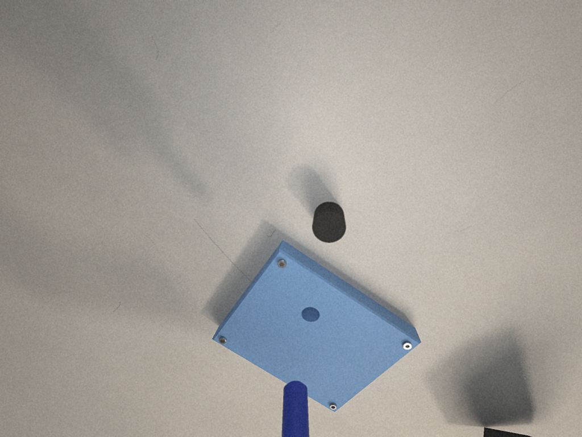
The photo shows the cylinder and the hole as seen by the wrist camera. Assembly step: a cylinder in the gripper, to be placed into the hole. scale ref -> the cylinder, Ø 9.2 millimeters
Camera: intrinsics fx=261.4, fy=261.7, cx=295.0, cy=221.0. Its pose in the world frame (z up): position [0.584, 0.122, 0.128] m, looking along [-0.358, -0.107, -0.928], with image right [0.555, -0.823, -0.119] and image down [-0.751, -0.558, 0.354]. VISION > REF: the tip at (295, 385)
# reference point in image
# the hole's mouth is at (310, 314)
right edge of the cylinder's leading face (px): (303, 386)
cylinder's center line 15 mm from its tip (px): (295, 430)
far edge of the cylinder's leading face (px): (294, 390)
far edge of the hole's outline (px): (309, 321)
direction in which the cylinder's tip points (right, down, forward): [0.00, -0.44, 0.90]
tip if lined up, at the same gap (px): (303, 392)
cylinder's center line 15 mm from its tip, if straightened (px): (290, 427)
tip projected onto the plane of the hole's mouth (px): (305, 309)
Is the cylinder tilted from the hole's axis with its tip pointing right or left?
left
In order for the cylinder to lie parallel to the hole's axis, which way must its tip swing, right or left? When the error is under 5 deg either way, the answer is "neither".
right
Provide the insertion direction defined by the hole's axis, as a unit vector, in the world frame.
[0.00, 0.00, -1.00]
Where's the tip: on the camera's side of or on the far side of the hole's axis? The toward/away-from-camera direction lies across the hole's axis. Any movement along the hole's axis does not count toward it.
camera's side
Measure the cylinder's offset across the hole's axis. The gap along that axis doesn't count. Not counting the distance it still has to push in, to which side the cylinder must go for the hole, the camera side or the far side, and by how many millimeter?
To the far side, 3 mm.
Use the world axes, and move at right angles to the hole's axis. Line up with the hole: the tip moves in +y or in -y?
-y
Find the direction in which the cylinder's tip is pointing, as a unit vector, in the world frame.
[0.01, 0.15, -0.99]
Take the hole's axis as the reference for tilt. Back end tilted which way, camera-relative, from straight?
Away from the camera.
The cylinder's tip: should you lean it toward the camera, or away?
away
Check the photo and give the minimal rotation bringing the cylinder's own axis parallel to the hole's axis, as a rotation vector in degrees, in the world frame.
[-9, 0, 0]
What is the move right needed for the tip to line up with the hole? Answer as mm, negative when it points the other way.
3
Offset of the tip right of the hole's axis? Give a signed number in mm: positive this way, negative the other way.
-3
